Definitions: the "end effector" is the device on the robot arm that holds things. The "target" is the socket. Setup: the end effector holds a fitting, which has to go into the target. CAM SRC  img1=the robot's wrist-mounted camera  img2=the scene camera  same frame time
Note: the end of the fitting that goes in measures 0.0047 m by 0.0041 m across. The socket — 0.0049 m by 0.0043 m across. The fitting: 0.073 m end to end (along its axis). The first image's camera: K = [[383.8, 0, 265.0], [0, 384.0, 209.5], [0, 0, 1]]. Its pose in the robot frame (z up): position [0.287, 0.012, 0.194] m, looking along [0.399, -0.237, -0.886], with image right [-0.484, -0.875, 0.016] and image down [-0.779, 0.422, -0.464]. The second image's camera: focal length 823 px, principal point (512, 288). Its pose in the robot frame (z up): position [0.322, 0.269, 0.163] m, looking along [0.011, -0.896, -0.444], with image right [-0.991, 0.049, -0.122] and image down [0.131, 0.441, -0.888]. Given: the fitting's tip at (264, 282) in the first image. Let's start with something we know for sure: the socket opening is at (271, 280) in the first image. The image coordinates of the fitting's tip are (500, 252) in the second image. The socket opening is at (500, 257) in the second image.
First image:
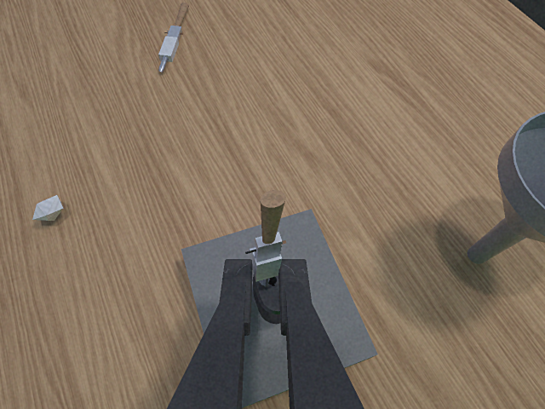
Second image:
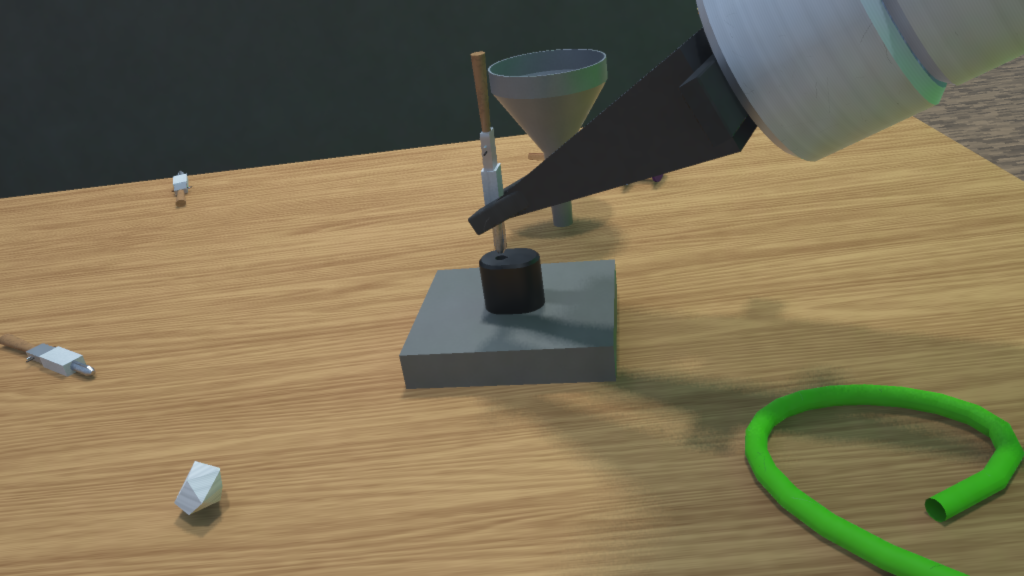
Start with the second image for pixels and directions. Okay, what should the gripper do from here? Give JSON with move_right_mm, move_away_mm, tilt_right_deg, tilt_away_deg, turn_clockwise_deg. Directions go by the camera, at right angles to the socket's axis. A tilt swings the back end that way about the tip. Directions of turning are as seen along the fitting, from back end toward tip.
{"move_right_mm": -0.2, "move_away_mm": 3.9, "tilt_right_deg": -1, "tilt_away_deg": 0, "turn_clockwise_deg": -3}
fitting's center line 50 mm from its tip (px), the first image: (269, 235)
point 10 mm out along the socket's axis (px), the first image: (272, 272)
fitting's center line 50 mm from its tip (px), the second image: (485, 121)
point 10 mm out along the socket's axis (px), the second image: (497, 233)
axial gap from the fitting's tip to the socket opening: 4 mm
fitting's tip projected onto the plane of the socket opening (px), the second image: (501, 261)
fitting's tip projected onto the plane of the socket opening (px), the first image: (264, 284)

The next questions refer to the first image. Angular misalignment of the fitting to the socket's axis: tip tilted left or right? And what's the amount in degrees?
left, 1°

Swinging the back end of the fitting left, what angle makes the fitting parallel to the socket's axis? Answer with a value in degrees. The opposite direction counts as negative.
1
